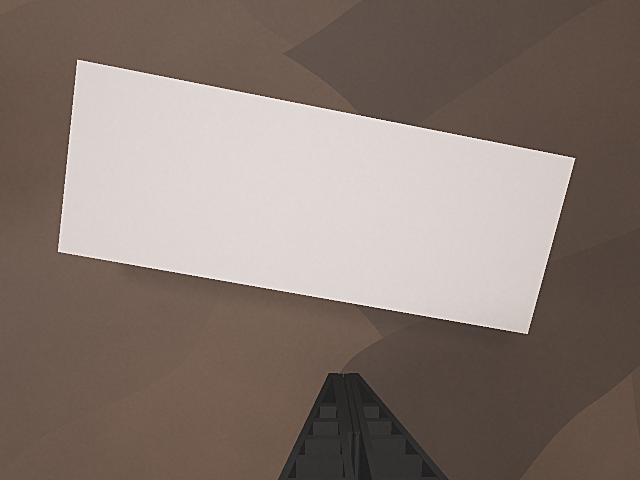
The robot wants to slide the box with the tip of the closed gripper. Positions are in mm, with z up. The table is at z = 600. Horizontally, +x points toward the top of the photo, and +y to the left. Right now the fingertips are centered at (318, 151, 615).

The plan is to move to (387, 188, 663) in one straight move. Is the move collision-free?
Yes

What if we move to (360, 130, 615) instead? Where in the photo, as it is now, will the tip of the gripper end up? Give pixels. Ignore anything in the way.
(426, 247)

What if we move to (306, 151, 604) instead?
(340, 416)

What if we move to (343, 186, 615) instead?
(214, 311)

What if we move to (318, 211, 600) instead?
(144, 378)
